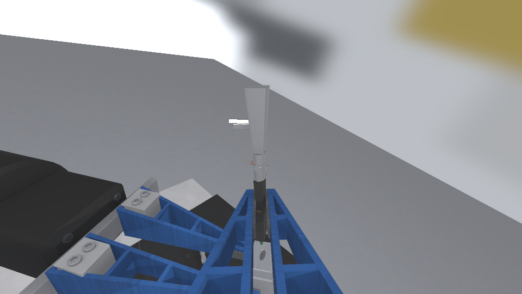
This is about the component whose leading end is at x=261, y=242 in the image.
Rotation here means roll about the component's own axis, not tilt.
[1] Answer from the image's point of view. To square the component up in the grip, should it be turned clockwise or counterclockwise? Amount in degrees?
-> Counterclockwise, 12 degrees

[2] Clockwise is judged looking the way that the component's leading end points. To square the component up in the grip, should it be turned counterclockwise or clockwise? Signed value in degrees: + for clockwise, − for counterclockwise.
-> -12
